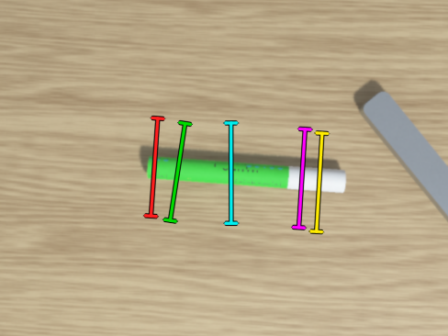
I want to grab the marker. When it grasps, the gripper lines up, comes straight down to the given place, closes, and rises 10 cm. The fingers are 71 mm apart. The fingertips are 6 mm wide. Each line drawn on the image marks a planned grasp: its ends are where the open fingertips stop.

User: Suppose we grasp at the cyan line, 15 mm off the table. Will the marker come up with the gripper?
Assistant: No.
